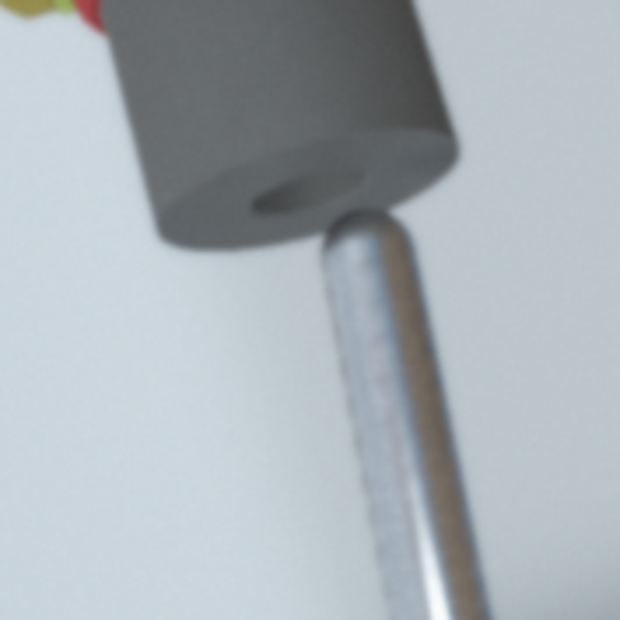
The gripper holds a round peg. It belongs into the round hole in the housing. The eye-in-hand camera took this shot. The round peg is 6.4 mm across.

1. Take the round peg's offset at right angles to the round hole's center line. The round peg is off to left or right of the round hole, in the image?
Right

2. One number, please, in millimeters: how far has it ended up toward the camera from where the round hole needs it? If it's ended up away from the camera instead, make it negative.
+3 mm

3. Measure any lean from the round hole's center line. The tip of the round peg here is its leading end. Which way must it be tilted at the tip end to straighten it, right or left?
left
